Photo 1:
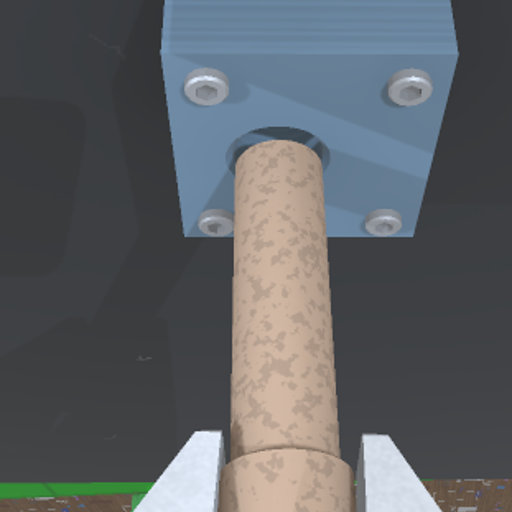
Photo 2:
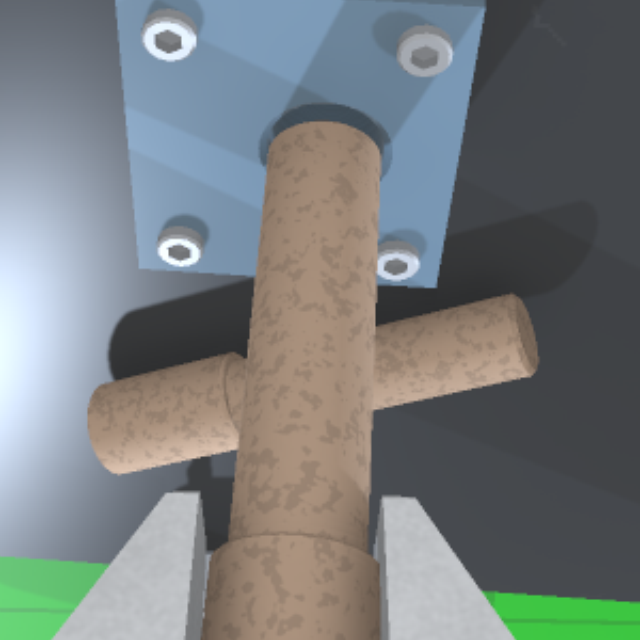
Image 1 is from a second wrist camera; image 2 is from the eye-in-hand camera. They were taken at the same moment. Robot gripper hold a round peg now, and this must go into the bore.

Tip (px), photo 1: (278, 166)
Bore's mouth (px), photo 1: (278, 159)
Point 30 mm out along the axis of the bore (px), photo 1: (280, 349)
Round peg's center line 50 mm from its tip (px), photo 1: (286, 497)
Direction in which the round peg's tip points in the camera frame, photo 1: [-0.03, -0.77, 0.64]
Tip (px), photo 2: (324, 153)
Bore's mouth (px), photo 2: (325, 152)
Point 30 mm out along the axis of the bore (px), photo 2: (312, 368)
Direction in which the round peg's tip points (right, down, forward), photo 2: [0.07, -0.80, 0.60]
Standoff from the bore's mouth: 1 mm
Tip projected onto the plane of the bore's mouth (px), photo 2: (325, 148)
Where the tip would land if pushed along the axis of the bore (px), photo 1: (278, 161)

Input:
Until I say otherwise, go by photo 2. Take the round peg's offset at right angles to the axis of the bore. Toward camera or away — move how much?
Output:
1 mm away from the camera.

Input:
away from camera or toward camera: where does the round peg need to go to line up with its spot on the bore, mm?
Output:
away from camera, 1 mm

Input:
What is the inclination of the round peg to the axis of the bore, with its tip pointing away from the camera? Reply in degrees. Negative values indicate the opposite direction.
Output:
-7

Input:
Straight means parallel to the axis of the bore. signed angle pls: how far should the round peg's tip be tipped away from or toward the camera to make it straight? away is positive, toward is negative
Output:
+7°
